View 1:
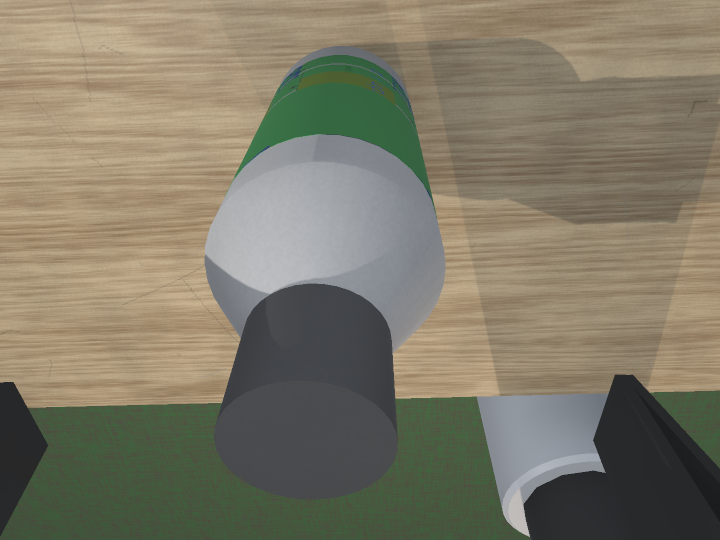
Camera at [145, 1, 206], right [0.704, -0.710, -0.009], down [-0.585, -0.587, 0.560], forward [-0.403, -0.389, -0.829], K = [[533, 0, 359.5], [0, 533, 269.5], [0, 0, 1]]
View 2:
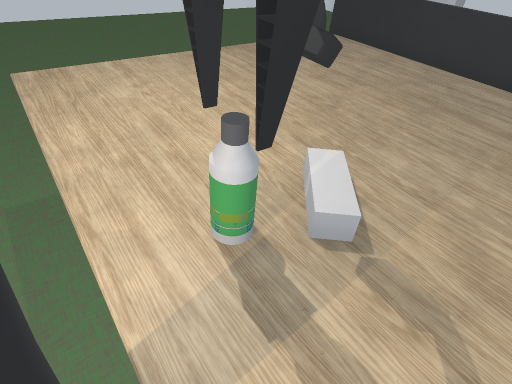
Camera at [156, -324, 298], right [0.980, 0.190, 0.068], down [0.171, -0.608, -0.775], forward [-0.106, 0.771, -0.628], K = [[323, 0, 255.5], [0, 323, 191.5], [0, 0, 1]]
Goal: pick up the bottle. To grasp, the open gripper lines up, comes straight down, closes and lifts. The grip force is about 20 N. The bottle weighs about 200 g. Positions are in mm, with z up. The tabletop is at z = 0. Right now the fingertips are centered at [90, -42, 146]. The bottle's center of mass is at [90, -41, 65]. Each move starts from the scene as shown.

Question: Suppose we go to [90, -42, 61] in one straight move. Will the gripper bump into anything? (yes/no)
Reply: no

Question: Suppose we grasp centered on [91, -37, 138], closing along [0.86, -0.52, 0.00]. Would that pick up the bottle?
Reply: Yes

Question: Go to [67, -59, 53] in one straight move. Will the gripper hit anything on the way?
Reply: No
